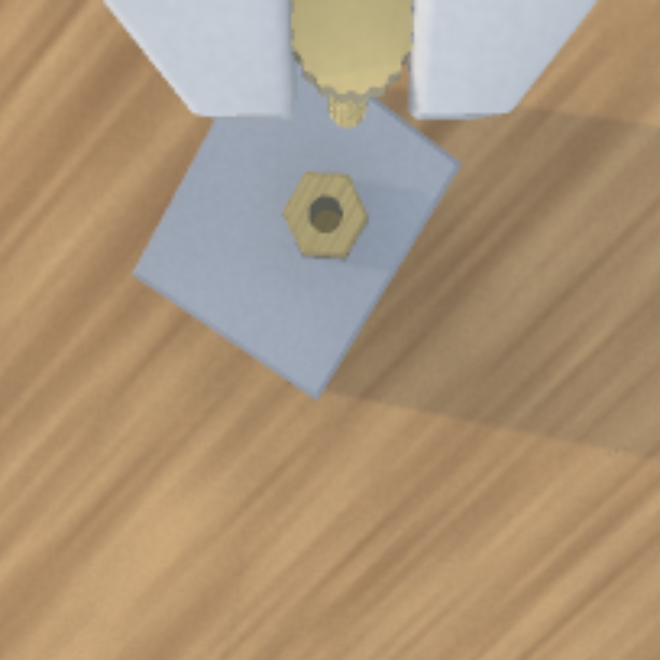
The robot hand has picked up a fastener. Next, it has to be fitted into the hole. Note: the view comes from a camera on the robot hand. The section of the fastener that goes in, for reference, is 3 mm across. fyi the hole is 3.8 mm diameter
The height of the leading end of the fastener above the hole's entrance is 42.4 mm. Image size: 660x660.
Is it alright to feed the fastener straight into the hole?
Not yet. Shift the fastener 2 mm to the left and 4 mm toward the bottom of the picture. Then guide it straight in.
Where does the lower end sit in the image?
(347, 107)
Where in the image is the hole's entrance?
(325, 214)
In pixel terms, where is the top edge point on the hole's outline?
(325, 195)
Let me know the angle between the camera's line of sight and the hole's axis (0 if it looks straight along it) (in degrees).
5
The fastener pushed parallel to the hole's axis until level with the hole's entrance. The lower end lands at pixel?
(347, 177)
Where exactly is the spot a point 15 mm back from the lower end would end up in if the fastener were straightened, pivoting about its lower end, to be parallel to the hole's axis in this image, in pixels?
(347, 64)
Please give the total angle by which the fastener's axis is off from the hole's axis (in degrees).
1
